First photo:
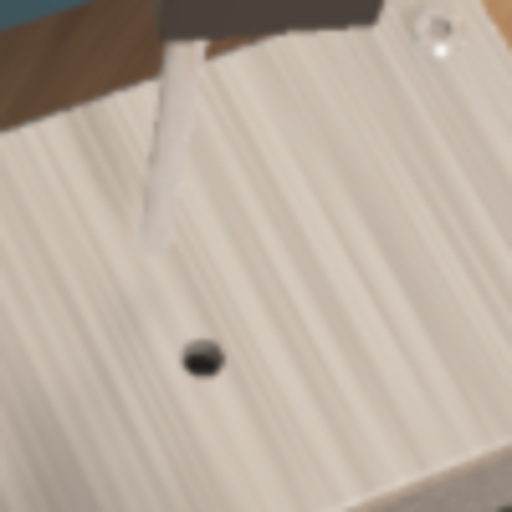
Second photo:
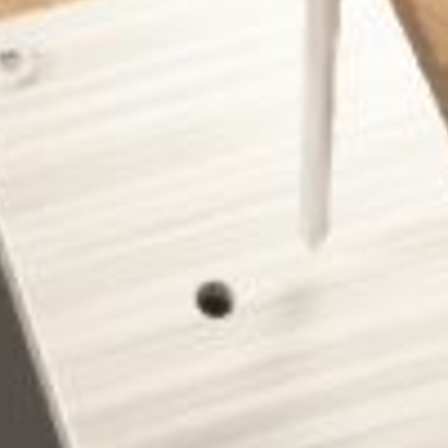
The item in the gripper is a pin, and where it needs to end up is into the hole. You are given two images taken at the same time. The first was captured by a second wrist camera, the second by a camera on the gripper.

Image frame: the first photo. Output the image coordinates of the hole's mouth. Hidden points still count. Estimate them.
(202, 358)

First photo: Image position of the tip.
(150, 256)

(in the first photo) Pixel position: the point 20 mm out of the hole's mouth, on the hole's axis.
(227, 246)

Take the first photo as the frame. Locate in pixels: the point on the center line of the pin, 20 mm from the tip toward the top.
(167, 154)

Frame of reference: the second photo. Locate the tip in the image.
(311, 250)

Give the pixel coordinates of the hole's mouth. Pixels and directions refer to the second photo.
(215, 299)

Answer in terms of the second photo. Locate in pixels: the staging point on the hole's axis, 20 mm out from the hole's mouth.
(230, 193)

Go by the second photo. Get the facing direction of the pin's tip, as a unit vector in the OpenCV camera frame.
[0.08, 0.52, 0.85]

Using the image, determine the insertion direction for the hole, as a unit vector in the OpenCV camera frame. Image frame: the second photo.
[0.01, 0.50, 0.87]

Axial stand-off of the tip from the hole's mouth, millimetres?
3 mm

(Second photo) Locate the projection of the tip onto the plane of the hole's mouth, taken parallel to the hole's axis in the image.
(309, 263)

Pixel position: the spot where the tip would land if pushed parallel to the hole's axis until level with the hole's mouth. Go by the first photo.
(148, 270)

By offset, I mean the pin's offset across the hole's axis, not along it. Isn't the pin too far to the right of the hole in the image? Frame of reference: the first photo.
No

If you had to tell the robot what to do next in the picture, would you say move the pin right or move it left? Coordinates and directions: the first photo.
I'd say move it right.

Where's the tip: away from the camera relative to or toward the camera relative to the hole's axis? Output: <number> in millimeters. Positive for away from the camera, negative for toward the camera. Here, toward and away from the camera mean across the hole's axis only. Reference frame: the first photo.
7

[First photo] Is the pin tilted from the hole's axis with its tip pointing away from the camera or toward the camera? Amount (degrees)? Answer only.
4 deg away

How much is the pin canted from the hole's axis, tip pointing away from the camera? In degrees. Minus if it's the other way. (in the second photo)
0

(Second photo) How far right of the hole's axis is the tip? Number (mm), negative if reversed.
7

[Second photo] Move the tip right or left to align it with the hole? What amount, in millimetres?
7 mm left
